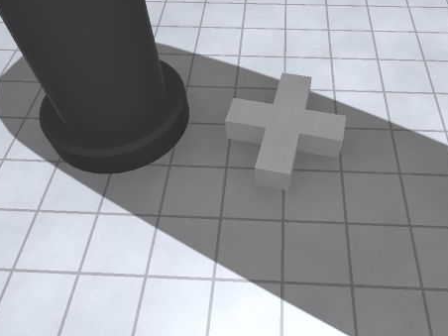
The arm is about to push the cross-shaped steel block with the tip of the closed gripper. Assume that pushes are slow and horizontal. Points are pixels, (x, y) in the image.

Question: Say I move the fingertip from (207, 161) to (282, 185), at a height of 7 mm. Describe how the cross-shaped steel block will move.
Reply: It slides, and turns counterclockwise by about 25° (seen from above).
